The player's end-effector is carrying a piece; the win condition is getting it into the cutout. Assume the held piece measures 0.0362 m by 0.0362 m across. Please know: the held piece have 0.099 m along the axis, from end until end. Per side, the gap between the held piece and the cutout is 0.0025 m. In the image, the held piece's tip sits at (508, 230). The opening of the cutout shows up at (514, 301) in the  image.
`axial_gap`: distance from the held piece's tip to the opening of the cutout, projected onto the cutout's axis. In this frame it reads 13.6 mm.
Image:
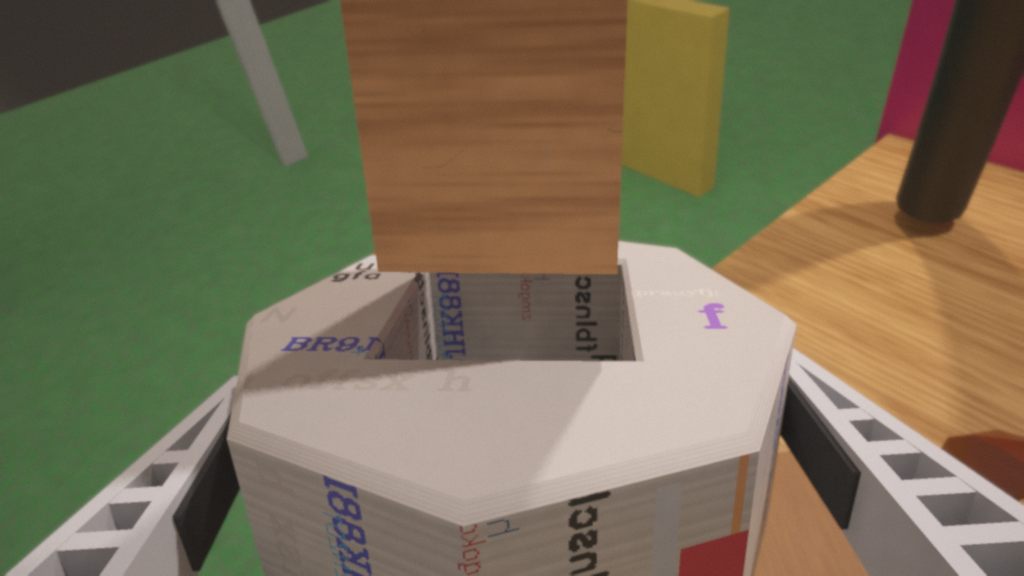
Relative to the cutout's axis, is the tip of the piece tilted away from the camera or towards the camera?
away

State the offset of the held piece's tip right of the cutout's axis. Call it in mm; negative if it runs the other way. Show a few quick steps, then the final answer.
Tip at (508, 230), cutout at (514, 301)
Gap along the axis ≈ 13.6 mm
Pushed straight in, it lands at (511, 301)
Its miss has a component of 2.1 px left
Scale that way ≈ 5.45 px/mm
Offset = 2.1 / 5.45 = 0.4 mm
So: -0.4

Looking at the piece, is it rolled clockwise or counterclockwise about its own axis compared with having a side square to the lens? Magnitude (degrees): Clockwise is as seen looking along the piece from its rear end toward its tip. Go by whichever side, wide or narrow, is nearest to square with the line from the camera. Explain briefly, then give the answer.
Across its tip, its midline runs from (407, 230) to (612, 230)
Square to the camera, that would run from (404, 234) to (611, 226)
So it's rolled about 7° clockwise
So: clockwise, 7 degrees

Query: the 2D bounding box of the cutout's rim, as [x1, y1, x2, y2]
[371, 260, 636, 358]

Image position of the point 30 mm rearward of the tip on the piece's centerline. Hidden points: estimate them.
(500, 48)

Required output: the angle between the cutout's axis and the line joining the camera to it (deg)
66 degrees

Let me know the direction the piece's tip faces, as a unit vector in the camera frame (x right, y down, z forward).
[0.03, 0.90, 0.44]
